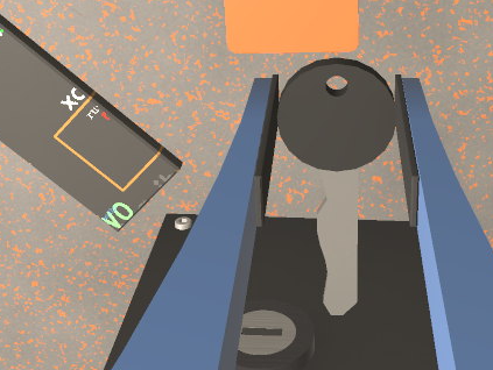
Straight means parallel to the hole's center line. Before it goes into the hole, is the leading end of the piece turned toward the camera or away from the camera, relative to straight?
away
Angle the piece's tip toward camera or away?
toward
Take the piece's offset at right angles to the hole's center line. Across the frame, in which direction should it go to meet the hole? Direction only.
left
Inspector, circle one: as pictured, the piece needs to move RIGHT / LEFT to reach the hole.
Left
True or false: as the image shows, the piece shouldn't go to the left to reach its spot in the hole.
False
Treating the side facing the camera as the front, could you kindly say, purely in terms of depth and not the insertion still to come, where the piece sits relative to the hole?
In front of it
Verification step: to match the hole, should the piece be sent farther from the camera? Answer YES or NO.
YES
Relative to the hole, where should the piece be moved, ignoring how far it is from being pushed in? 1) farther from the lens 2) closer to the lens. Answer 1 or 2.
1
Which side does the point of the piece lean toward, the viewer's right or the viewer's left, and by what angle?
The viewer's right, 2°
